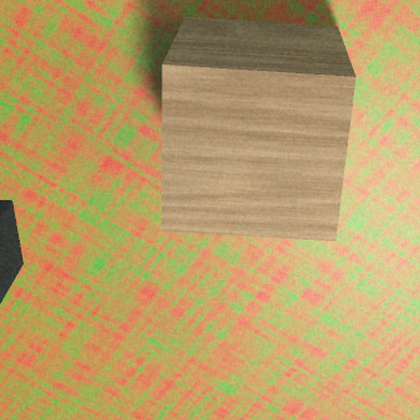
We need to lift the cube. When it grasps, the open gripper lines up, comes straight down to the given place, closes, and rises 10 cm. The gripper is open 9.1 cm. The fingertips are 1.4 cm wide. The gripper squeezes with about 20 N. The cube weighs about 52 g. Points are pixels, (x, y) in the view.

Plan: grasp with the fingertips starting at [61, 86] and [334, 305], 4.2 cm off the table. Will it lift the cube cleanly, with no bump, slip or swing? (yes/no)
no
